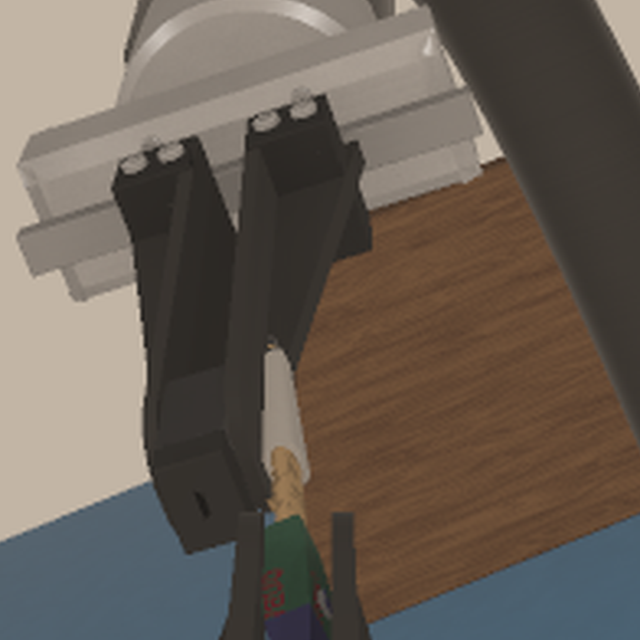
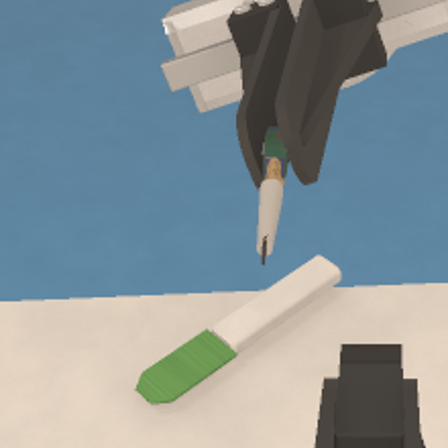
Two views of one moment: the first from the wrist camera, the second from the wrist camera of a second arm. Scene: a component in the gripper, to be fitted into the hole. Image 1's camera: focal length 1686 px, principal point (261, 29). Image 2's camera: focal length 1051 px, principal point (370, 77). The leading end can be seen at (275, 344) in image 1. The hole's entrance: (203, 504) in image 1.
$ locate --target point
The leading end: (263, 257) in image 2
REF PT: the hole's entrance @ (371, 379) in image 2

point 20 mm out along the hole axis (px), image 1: (192, 591)
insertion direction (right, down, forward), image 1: [0.04, -0.30, 0.95]
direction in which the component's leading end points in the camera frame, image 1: [-0.03, -0.31, 0.95]
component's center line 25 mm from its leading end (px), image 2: (270, 203)
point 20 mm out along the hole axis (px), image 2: (373, 321)
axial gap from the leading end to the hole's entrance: 3.5 mm
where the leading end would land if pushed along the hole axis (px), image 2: (261, 266)
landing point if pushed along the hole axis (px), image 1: (276, 332)

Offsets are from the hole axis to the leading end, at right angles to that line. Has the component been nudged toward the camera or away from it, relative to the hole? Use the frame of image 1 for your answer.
Toward it

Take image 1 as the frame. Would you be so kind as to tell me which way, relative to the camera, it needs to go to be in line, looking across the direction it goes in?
Away from the camera

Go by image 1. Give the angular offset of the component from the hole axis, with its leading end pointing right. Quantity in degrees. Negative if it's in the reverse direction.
-4

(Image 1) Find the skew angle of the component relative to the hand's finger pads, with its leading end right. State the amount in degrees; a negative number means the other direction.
-4

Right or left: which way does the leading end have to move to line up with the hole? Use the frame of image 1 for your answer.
left

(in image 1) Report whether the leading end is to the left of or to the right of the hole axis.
right

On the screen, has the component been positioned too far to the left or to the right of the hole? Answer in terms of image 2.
It has been positioned too far to the left.

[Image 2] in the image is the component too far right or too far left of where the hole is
too far left
